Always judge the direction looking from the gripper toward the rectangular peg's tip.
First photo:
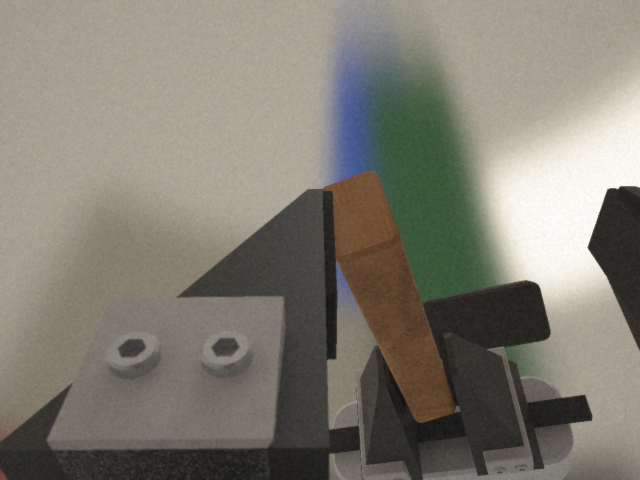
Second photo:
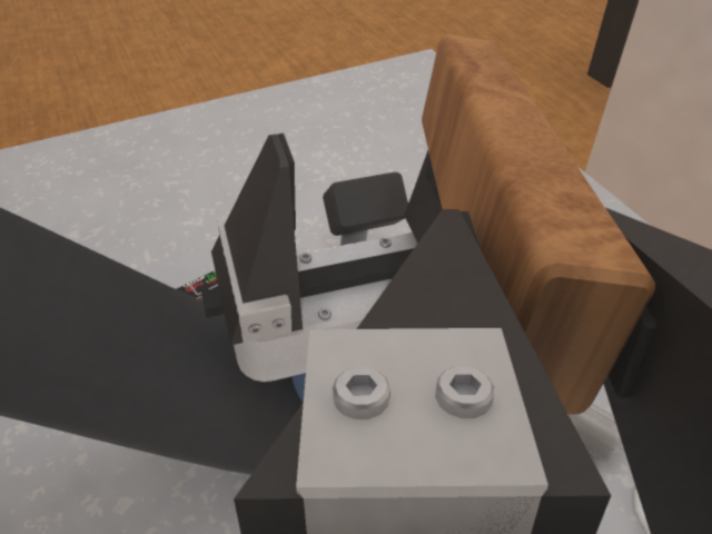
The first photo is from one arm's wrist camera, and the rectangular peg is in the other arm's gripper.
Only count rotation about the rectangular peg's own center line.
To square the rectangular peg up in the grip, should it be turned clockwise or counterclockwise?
Counterclockwise

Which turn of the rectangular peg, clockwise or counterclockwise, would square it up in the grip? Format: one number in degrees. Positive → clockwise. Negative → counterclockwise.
-9
